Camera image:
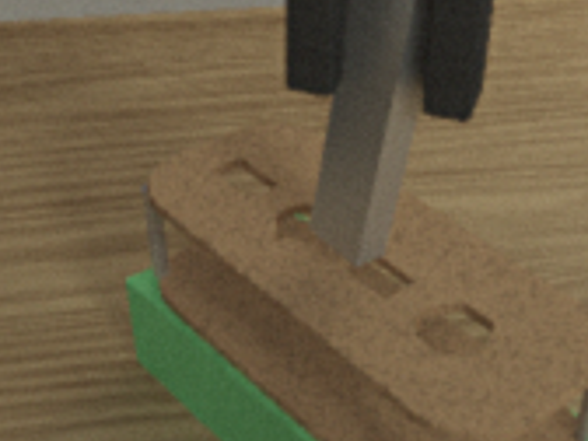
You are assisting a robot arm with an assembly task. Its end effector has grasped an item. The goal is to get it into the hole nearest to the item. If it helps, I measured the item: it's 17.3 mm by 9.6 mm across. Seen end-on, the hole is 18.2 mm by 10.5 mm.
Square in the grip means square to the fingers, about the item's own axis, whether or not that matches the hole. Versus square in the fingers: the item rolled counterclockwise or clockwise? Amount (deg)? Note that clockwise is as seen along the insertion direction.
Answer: clockwise, 30°
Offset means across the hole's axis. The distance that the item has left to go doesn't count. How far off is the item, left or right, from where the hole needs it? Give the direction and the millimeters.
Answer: 7.8 mm left
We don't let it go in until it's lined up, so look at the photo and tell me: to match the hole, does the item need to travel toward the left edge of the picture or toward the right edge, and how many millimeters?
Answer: Toward the right edge, 7.8 mm
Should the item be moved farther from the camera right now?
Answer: No
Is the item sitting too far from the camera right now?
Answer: Yes
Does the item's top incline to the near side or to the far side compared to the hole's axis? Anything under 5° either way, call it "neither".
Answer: neither
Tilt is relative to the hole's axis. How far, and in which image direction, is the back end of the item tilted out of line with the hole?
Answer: 8° to the right
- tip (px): (345, 244)
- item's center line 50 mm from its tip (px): (384, 59)
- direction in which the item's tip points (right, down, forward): [-0.18, 0.74, 0.65]
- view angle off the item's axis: 54°
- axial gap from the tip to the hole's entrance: 6.5 mm
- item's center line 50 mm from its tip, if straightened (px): (351, 57)
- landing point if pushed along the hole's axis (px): (345, 265)
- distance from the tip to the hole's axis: 8.1 mm
